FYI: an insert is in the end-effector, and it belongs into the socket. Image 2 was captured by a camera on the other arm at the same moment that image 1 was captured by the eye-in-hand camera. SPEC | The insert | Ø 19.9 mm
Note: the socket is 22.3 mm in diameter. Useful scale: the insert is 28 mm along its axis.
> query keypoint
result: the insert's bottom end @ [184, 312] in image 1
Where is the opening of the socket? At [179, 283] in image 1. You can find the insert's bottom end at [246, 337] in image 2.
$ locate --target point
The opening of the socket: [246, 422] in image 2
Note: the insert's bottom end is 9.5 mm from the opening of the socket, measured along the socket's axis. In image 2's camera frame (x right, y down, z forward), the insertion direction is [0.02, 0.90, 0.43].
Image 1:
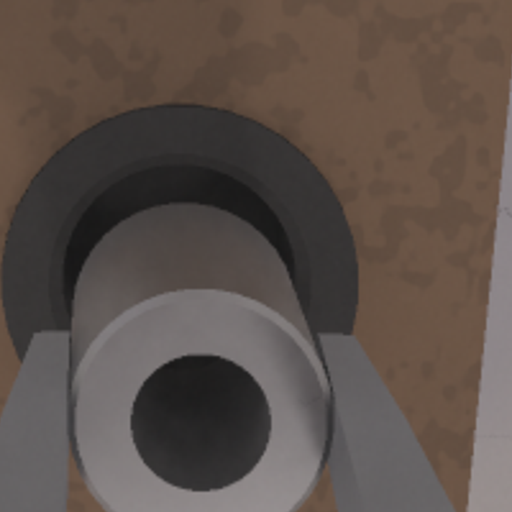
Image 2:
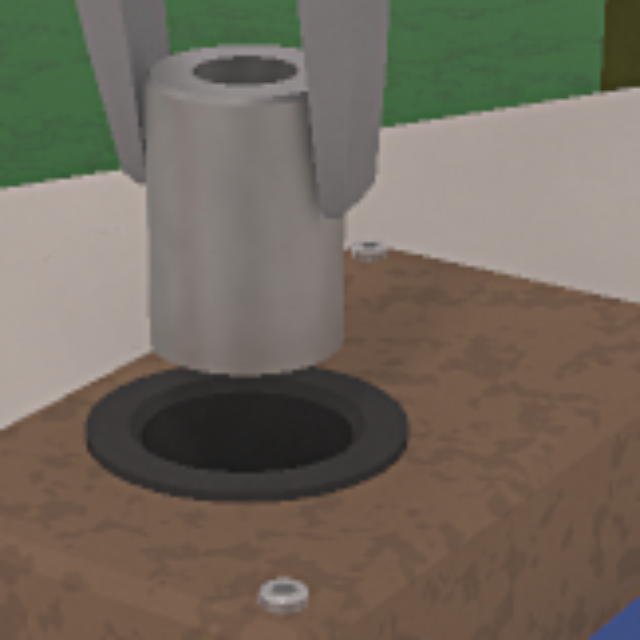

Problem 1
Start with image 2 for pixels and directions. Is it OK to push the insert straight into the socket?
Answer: Yes. It's lined up and straight, so push it straight in.

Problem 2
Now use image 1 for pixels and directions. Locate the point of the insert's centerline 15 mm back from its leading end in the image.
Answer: [192, 366]

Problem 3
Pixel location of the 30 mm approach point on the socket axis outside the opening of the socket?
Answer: [195, 389]

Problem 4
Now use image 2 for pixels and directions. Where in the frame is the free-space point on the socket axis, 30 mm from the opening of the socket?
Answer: [245, 144]

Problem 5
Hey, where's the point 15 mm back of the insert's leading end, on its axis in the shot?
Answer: [245, 197]

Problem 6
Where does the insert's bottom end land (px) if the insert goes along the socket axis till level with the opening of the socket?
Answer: [246, 422]

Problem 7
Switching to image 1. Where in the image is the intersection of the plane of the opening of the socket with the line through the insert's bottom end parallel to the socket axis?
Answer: [179, 283]
